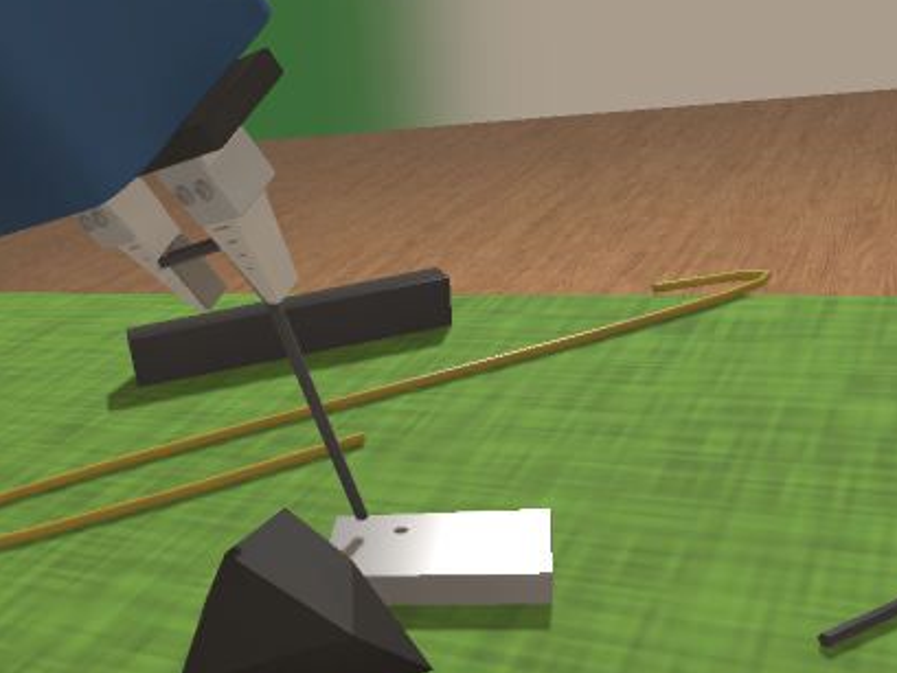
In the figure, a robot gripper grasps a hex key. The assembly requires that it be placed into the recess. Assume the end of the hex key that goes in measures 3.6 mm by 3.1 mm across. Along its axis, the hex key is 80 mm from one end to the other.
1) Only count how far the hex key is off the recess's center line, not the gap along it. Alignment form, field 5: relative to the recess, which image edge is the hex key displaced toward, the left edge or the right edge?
Left edge

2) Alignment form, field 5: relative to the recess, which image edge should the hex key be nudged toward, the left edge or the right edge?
Right edge

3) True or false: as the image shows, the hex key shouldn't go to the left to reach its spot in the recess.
True

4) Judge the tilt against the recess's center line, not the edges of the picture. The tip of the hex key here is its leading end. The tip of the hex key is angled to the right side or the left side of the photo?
It is angled to the right side.

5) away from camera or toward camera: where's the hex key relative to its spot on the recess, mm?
away from camera, 2.1 mm

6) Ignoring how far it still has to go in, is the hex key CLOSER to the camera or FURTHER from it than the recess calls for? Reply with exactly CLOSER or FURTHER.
FURTHER
